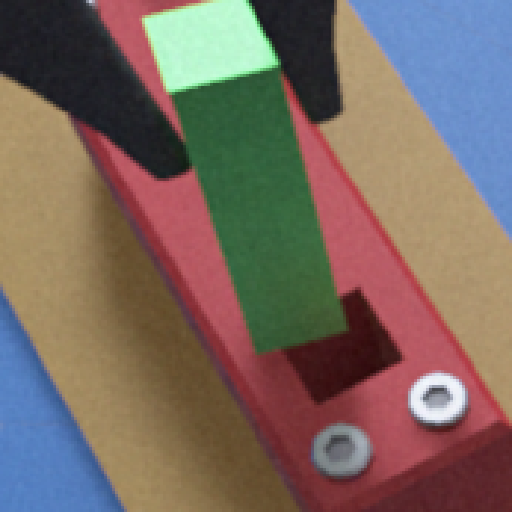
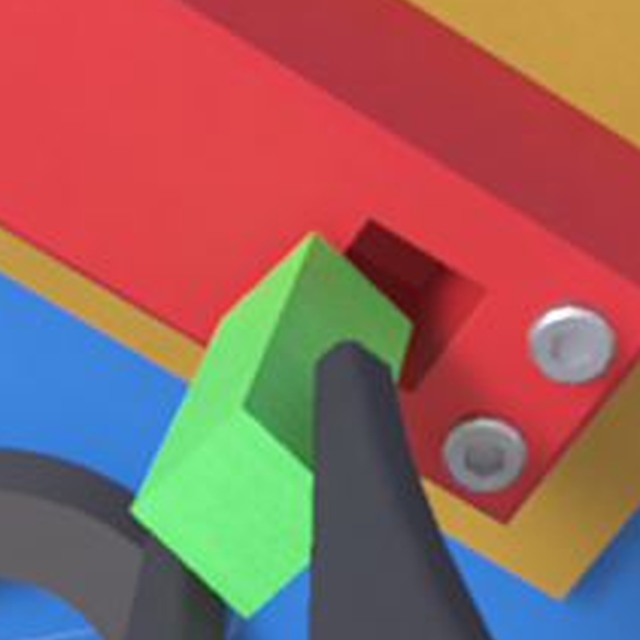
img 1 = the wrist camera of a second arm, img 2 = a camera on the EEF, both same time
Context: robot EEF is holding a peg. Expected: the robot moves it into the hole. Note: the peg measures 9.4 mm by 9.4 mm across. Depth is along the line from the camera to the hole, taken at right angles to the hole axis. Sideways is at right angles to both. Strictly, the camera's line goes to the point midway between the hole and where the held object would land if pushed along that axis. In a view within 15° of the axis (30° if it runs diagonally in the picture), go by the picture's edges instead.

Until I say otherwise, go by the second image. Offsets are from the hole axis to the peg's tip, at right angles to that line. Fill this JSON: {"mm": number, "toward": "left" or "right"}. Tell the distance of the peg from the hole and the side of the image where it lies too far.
{"mm": 5.0, "toward": "left"}

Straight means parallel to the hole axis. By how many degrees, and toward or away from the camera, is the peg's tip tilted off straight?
8 degrees, away from the camera.

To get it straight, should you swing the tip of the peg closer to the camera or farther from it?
closer

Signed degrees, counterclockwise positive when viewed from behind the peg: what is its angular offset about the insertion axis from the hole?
-11

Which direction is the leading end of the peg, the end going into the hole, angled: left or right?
right

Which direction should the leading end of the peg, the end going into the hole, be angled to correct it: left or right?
left

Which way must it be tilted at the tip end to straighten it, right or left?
left
